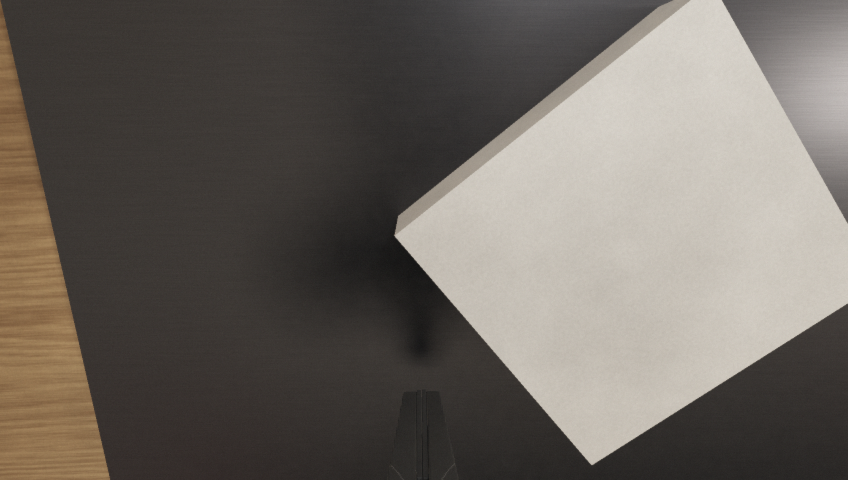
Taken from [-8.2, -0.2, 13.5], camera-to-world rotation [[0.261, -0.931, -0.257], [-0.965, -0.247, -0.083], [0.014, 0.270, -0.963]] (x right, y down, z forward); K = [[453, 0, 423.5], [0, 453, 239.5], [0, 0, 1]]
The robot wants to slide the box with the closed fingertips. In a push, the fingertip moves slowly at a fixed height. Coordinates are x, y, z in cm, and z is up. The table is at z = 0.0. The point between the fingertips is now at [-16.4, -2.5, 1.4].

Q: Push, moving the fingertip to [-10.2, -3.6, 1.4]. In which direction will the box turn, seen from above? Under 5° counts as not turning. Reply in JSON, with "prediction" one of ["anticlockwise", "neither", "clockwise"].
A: {"prediction": "clockwise"}

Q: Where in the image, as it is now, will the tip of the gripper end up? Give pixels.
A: [519, 218]

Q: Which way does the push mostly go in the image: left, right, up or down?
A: up

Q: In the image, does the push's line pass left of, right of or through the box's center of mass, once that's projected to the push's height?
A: Left of it

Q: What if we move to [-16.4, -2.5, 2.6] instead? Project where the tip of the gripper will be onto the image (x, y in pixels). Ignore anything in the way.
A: [421, 425]

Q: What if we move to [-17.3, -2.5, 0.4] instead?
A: [414, 405]

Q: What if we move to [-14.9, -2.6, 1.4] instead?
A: [436, 357]

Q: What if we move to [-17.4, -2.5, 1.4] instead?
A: [413, 425]

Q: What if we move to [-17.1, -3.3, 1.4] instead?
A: [439, 422]

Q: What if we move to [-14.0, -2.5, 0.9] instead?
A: [442, 323]
